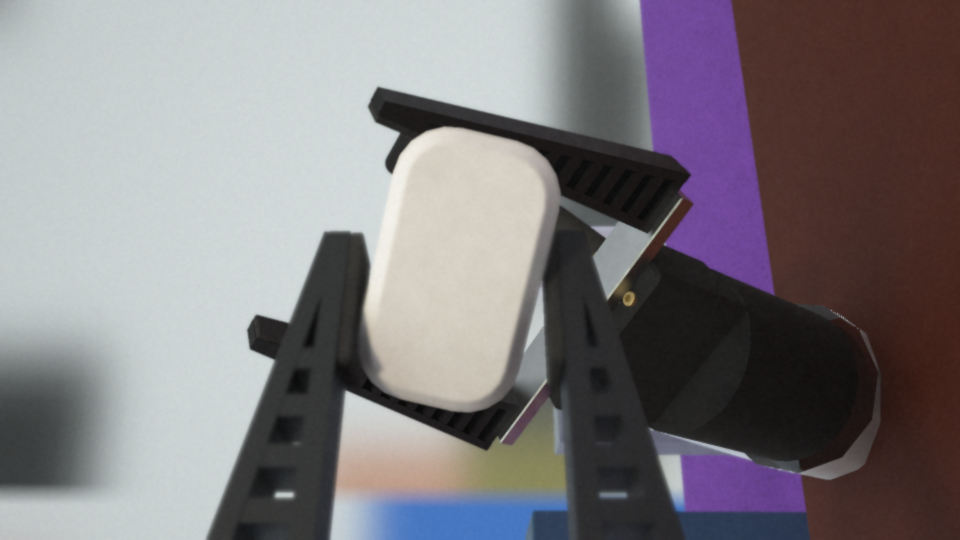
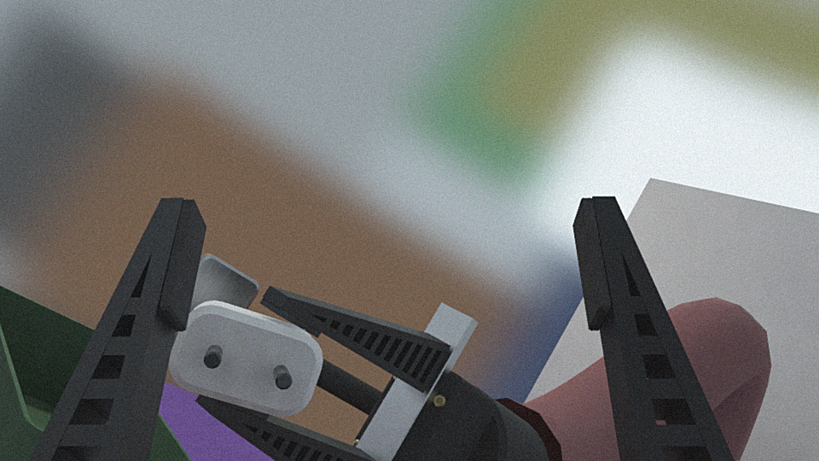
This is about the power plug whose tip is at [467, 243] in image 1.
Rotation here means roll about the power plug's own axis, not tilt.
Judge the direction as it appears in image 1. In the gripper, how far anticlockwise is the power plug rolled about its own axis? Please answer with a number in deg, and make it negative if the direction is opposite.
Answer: -13
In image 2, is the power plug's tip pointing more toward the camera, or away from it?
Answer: Toward
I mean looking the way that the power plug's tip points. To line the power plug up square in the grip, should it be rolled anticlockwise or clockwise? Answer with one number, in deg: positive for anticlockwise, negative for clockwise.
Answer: 13
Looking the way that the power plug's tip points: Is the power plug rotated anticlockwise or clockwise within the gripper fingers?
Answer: Clockwise
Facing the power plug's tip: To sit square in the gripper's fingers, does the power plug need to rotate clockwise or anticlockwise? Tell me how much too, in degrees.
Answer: 13° clockwise
